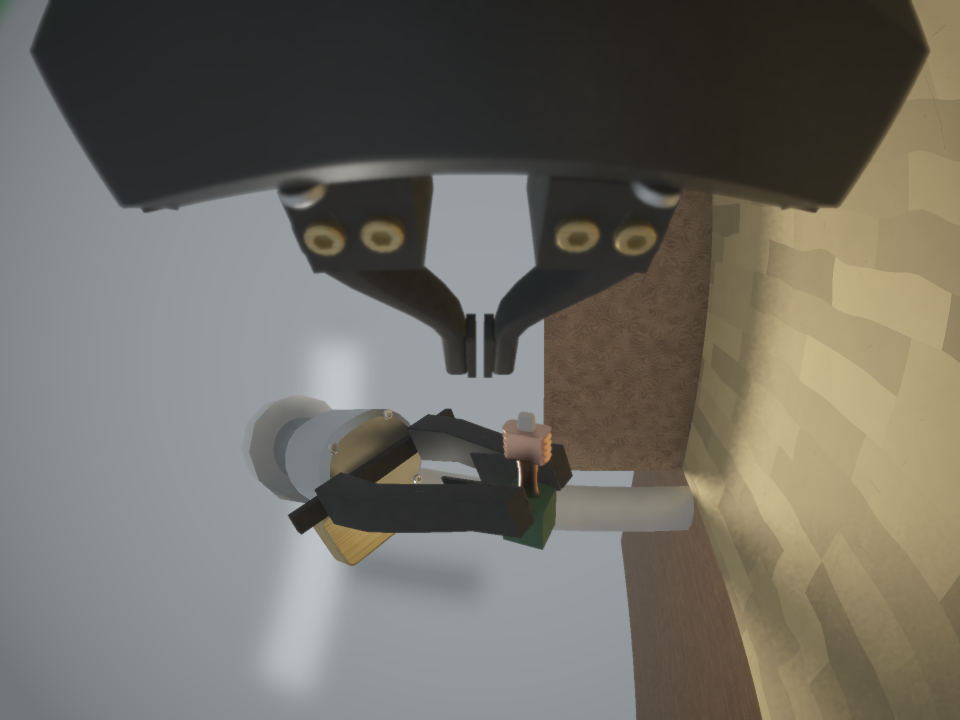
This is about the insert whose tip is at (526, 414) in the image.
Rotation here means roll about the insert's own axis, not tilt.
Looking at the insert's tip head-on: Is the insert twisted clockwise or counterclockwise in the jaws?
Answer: Counterclockwise
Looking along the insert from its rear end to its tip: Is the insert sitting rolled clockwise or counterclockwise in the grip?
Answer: Clockwise
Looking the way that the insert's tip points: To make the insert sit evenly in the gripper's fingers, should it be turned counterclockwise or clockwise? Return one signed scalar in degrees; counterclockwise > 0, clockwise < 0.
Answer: 12
